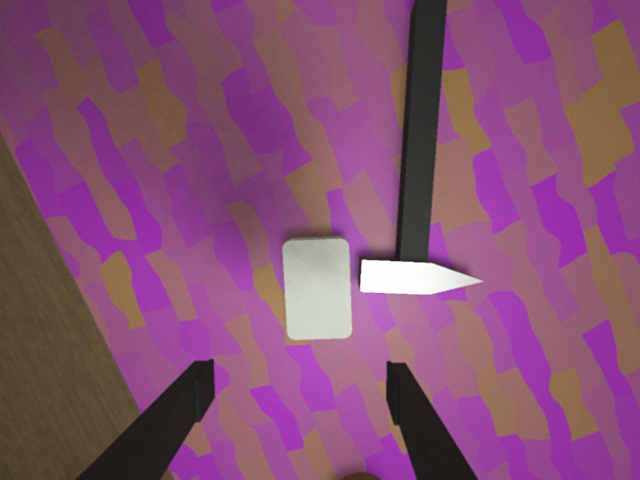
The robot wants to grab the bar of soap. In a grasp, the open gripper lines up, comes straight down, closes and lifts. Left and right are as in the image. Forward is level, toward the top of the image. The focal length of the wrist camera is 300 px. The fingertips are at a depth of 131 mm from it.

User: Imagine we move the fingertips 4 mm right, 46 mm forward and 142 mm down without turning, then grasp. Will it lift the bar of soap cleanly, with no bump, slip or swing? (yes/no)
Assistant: yes

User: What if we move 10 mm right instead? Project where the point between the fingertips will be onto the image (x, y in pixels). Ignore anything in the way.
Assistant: (322, 378)

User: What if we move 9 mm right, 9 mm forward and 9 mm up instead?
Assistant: (321, 370)

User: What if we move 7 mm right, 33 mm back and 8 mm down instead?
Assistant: (317, 435)

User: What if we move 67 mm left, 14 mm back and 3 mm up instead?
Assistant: (146, 412)

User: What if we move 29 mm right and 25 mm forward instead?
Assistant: (367, 323)

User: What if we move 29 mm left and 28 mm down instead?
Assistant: (251, 349)

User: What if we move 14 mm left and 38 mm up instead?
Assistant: (245, 445)

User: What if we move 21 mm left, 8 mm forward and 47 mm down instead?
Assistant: (271, 320)
